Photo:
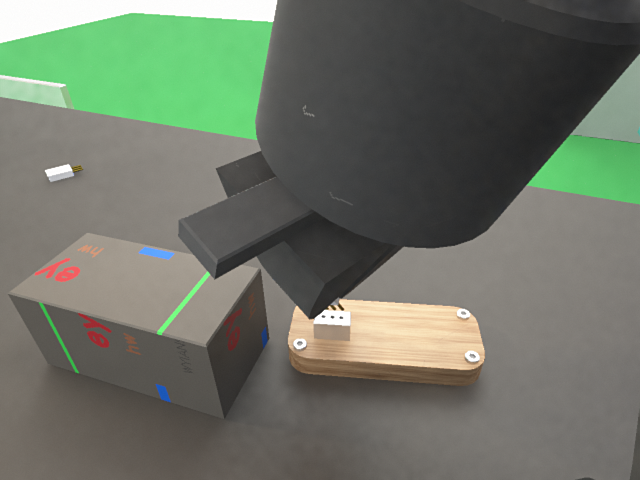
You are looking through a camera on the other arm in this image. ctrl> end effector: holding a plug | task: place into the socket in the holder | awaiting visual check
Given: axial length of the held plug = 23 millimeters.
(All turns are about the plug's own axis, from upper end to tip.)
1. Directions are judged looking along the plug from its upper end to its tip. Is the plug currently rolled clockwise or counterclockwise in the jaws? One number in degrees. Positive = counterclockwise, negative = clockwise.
19

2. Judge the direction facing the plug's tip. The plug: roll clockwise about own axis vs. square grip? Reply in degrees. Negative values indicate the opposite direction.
19

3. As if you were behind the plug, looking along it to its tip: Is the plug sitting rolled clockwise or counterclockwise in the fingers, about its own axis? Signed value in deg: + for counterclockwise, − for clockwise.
19

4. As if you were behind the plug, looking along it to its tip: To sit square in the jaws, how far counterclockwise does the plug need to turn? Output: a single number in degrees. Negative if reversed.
-19
